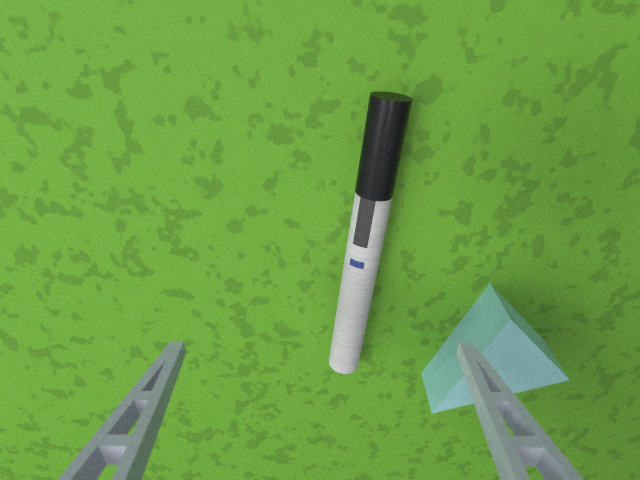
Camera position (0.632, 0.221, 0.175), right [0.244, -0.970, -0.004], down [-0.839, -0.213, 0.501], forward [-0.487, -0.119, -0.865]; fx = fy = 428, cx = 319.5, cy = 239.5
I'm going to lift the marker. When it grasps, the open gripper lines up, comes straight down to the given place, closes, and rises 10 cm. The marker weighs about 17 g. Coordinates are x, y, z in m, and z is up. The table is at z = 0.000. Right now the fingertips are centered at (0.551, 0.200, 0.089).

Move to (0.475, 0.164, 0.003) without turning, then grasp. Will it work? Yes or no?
Yes
